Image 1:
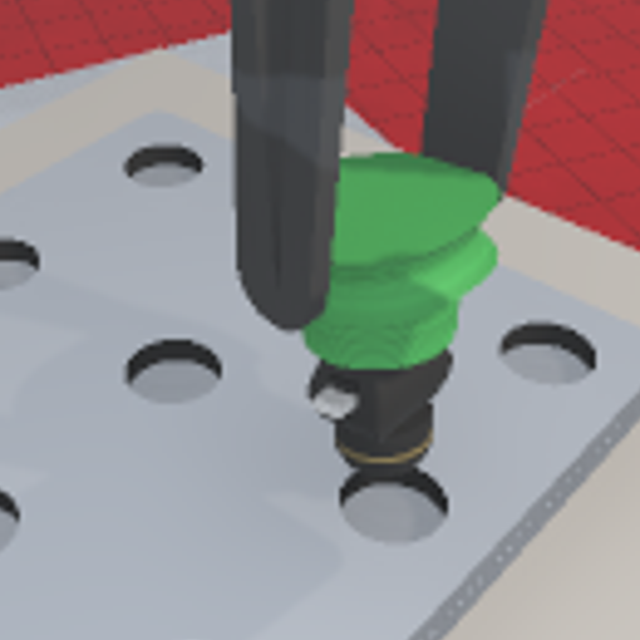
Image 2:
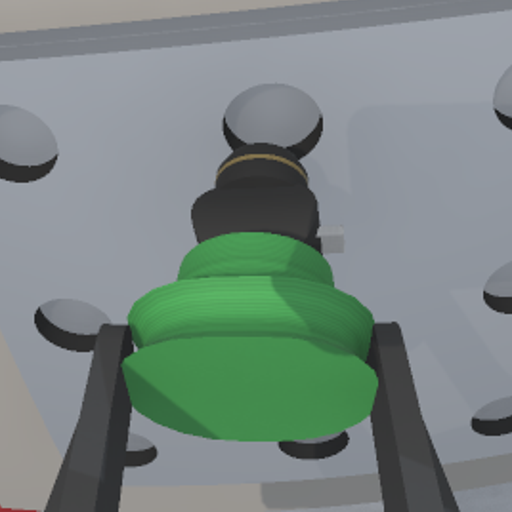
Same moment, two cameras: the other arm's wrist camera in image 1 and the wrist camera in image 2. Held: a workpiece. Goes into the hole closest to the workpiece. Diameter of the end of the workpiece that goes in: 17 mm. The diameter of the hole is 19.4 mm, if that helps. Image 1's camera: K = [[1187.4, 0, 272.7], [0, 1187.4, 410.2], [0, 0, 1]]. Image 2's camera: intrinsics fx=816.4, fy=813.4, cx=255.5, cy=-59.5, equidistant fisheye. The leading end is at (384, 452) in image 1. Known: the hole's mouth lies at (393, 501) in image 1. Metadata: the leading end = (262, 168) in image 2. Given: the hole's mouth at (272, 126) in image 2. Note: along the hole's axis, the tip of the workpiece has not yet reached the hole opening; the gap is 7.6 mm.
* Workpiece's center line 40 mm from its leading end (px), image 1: (375, 248)
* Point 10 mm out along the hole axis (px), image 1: (397, 462)
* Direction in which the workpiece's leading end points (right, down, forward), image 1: [0.09, 0.82, 0.56]
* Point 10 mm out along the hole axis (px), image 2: (273, 156)
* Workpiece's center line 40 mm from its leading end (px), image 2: (251, 352)
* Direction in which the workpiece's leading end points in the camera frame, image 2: [0.05, -0.51, 0.86]
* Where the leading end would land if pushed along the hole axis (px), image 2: (262, 145)
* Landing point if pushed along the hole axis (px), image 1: (381, 482)

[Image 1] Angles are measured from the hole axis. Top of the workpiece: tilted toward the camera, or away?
Away

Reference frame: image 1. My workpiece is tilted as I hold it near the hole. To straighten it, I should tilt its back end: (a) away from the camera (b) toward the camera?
b

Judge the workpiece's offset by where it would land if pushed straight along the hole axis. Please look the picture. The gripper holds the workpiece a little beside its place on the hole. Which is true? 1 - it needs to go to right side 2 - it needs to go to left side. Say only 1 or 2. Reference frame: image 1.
1

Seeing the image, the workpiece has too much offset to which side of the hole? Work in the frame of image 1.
The left

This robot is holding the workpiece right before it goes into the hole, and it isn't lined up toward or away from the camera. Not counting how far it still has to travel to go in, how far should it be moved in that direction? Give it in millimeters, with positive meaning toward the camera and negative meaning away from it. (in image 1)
+4.5 mm

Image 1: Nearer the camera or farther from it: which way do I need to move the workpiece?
Nearer the camera.

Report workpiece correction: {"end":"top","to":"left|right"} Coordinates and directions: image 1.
{"end":"top","to":"right"}
